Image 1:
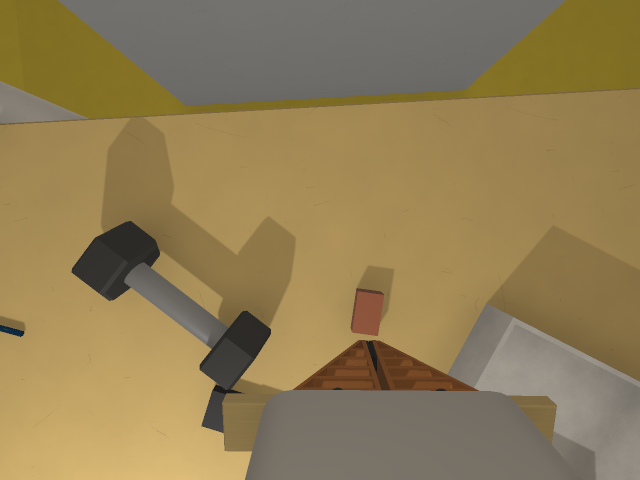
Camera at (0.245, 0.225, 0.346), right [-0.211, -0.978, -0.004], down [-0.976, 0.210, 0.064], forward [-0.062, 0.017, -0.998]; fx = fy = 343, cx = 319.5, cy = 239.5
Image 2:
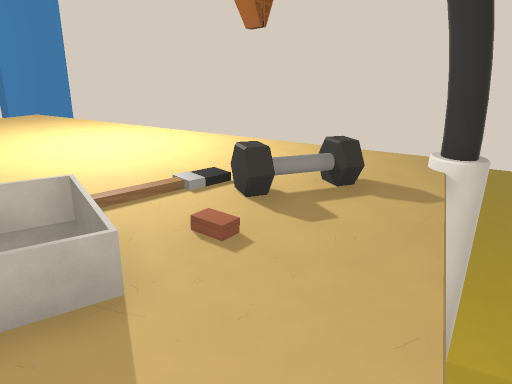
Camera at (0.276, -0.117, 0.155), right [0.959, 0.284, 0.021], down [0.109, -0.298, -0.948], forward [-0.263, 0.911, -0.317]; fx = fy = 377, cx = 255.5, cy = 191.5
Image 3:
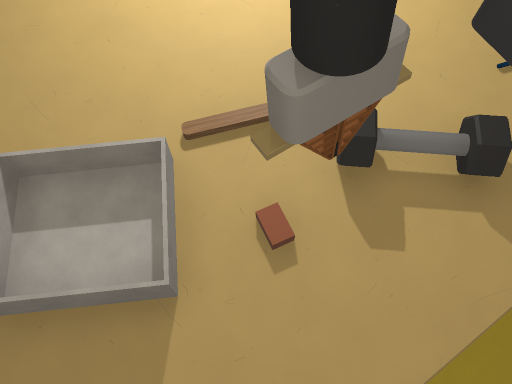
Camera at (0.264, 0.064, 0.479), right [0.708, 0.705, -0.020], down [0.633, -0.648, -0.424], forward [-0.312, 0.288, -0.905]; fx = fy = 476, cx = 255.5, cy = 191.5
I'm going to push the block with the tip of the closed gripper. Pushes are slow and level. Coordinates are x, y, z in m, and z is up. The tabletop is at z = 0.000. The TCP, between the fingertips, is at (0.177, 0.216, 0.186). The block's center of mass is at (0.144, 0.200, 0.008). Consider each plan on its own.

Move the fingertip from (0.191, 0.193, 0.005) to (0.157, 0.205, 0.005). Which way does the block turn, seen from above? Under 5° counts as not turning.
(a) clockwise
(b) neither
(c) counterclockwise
c

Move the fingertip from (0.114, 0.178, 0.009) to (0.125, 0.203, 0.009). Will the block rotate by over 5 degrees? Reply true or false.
true

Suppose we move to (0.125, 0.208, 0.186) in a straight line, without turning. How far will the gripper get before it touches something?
All the way

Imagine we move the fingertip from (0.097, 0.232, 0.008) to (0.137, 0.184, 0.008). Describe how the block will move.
It slides, and turns counterclockwise by about 30° (seen from above).

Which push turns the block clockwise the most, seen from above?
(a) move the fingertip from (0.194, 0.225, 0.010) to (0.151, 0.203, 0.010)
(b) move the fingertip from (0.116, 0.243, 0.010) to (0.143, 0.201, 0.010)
(a)

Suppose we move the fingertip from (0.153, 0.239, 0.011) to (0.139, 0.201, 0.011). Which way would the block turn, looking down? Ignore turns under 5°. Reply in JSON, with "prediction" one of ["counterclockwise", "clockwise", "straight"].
{"prediction": "counterclockwise"}
